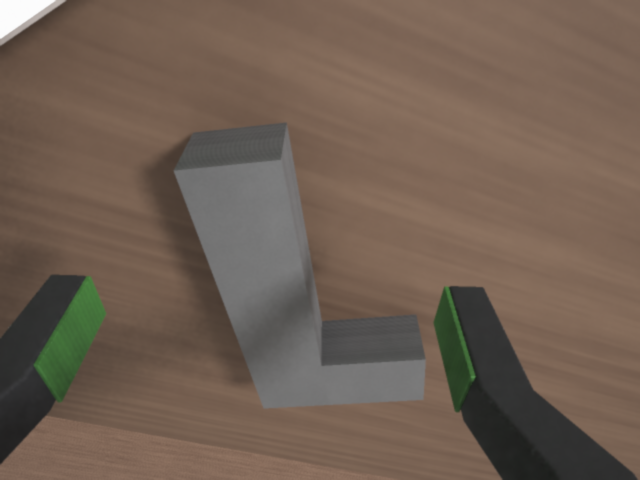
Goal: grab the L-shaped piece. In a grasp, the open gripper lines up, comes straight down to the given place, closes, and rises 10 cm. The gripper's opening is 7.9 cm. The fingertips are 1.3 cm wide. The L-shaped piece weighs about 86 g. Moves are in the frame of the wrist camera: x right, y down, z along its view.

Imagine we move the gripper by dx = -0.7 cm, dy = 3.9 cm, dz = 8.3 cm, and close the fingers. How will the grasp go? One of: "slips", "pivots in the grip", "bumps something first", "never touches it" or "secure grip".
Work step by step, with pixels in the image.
Open fingertips: (181, 363) and (368, 368)
Their height above the table: 1.1 cm
Way in: a finger hits the L-shaped piece at (374, 382).
Answer: bumps something first
